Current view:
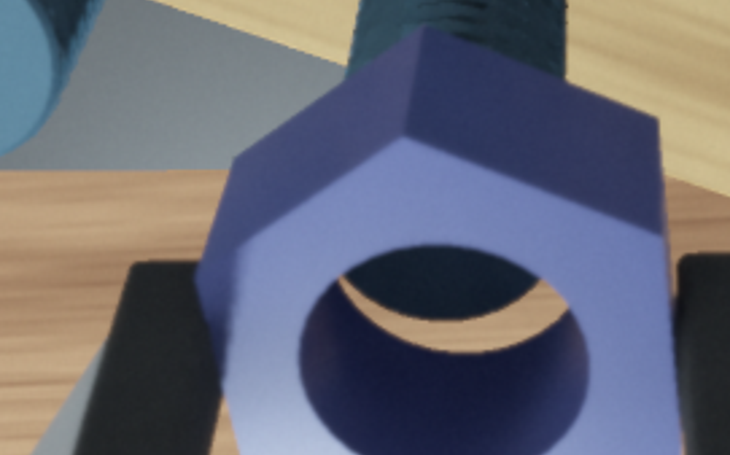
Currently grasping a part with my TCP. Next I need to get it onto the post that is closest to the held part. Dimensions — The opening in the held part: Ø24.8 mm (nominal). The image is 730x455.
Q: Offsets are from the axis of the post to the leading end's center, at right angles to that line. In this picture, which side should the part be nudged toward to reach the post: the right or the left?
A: It should be nudged toward the left.
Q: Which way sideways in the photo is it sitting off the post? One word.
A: right
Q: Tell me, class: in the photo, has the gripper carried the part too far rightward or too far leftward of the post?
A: It has carried it too far rightward.
